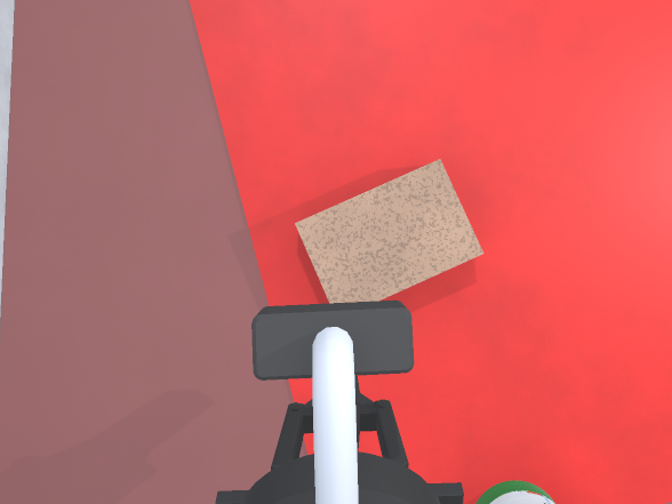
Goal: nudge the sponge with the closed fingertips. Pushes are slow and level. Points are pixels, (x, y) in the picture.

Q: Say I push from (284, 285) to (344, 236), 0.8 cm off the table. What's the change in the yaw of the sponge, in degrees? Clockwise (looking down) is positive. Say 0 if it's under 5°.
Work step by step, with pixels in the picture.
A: In the picture, it goes mostly right.
The center of mass is at (387, 238).
The push's line passes above the center of mass.
Pushing right, above the center of mass, turns it clockwise.
Answer: 7
